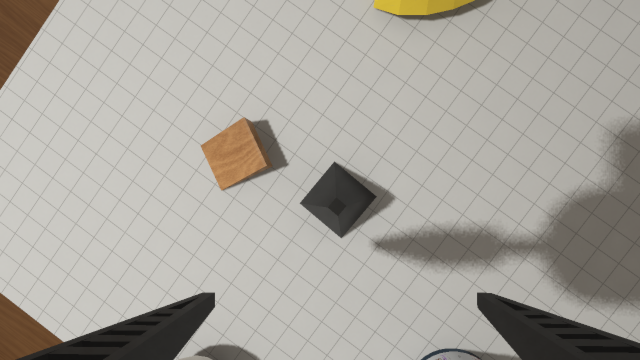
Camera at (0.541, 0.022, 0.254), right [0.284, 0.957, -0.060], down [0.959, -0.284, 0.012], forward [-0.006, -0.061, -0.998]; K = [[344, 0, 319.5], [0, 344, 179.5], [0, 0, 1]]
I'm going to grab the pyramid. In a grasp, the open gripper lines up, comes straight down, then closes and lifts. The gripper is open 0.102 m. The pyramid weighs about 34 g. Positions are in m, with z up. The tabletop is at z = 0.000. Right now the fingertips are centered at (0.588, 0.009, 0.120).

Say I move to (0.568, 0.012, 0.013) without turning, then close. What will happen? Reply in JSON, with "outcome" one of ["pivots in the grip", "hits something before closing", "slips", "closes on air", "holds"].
{"outcome": "slips"}

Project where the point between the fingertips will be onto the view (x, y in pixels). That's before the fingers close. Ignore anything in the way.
(337, 216)

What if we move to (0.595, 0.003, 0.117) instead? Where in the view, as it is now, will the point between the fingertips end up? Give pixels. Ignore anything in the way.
(333, 317)

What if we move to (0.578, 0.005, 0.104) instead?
(326, 267)

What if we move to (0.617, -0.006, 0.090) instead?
(329, 343)

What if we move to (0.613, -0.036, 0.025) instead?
(288, 302)
